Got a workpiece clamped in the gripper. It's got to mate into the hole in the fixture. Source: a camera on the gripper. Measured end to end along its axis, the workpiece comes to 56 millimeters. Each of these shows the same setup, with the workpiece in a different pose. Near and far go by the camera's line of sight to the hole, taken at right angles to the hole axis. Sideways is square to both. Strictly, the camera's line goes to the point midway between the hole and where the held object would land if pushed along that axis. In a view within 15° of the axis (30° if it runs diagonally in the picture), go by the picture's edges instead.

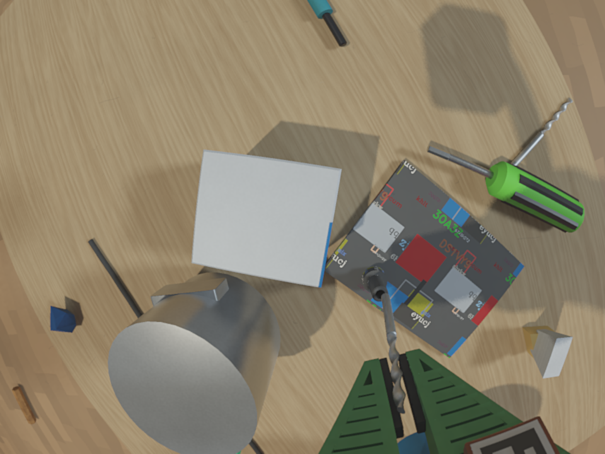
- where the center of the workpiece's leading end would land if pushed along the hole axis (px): [384, 293]
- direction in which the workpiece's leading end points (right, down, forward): [0.14, -0.29, 0.95]

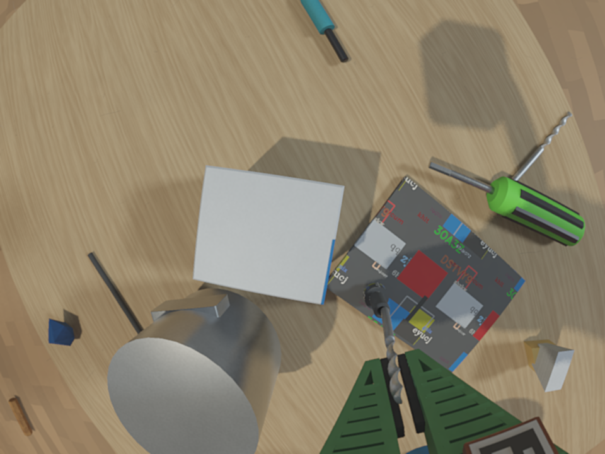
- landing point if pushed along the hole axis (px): [384, 310]
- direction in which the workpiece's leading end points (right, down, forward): [0.16, -0.13, 0.98]

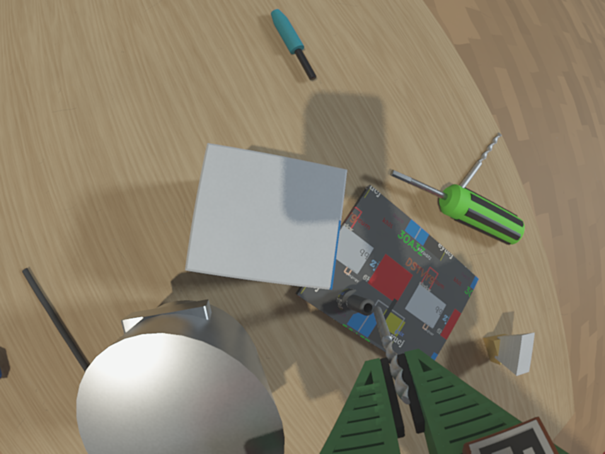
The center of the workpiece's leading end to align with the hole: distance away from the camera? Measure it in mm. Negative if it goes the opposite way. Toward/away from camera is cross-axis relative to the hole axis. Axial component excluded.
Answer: -3.1
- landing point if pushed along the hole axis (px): [374, 309]
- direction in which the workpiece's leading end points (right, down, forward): [0.08, -0.14, 0.99]
